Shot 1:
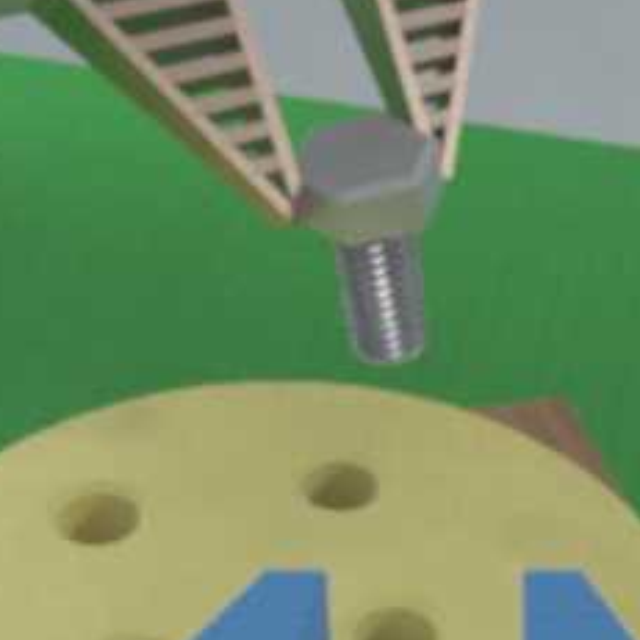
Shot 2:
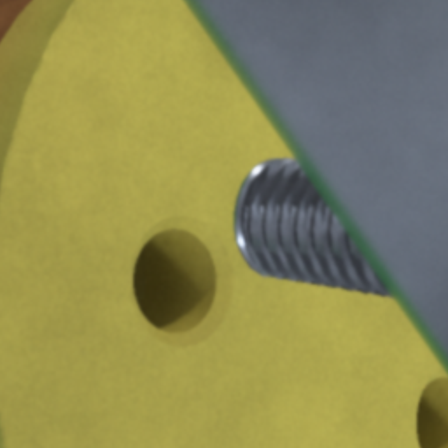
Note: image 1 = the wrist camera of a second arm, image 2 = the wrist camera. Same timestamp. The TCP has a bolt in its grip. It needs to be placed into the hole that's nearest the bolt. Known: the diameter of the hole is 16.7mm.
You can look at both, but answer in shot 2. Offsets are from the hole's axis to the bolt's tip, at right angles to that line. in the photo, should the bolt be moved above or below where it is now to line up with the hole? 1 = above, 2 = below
2

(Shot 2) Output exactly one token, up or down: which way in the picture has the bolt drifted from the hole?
up

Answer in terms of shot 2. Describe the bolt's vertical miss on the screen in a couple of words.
Too far up

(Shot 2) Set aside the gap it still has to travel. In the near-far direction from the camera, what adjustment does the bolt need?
Move it farther from the camera.

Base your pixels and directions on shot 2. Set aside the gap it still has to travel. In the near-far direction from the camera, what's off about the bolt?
It's too near the camera.

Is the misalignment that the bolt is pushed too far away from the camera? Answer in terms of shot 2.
No

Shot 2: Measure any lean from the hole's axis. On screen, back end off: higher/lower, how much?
Lower, 7°

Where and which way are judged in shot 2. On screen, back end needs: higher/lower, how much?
Higher, 7°

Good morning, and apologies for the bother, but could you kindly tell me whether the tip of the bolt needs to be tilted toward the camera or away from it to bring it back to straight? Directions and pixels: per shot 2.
Away

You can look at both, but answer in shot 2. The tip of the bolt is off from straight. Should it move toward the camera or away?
away

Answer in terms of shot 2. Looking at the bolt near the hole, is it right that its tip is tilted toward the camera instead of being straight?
Yes
